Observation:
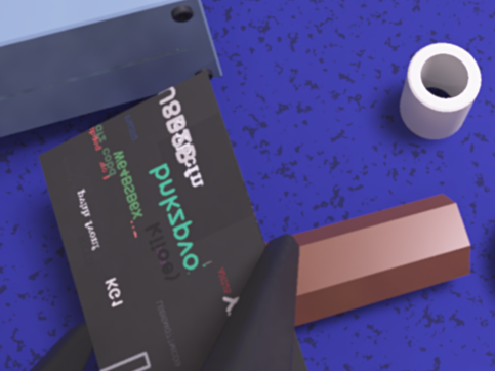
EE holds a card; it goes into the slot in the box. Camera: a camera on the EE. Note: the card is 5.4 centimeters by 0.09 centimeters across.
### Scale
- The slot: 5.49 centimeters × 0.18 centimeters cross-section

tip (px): (120, 114)
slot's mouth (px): (94, 73)
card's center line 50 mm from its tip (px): (175, 290)
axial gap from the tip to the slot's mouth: 16.4 mm
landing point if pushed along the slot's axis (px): (102, 59)
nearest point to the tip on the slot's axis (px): (110, 126)
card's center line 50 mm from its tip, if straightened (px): (175, 290)
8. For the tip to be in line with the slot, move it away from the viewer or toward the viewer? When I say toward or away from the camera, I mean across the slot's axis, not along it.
away
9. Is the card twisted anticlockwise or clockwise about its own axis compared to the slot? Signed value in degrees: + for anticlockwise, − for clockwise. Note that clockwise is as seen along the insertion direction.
23
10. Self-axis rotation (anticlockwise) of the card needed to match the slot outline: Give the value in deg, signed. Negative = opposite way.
-23
